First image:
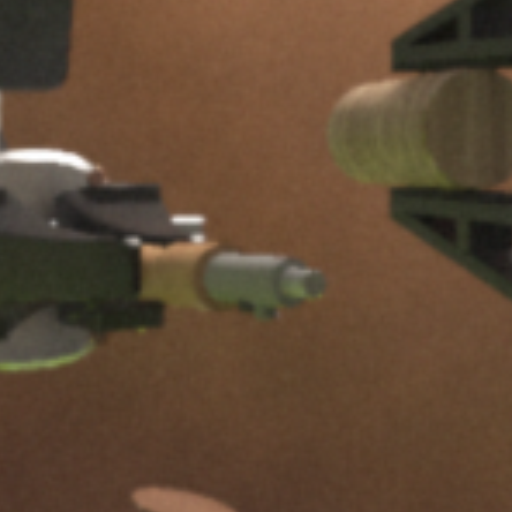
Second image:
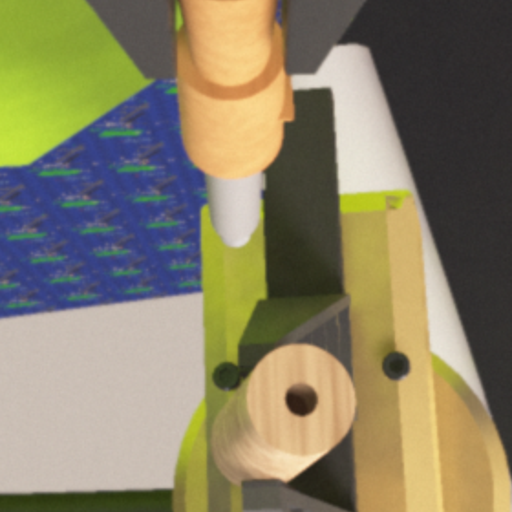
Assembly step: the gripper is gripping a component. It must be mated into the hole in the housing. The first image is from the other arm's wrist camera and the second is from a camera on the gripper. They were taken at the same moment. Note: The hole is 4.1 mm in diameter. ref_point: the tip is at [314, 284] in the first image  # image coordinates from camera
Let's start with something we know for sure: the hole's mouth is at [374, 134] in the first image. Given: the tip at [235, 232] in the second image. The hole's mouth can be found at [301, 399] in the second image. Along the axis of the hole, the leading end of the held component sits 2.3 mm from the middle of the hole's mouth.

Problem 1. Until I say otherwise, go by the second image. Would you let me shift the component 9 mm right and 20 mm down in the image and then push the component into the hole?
Not yet. Tilt the component's tail end 9° right and 3° down in the image, pivoting on its tip. Then make that move, and slide it straight in.
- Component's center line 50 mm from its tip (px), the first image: [185, 275]
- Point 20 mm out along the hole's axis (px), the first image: [328, 137]
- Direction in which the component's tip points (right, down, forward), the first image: [0.49, -0.09, -0.87]
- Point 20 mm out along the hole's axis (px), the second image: [335, 366]
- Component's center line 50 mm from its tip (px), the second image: [230, 60]
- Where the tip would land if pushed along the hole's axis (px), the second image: [232, 237]
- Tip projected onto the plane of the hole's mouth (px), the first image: [319, 285]

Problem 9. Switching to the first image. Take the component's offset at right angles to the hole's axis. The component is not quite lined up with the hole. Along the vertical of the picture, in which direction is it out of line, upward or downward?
Downward
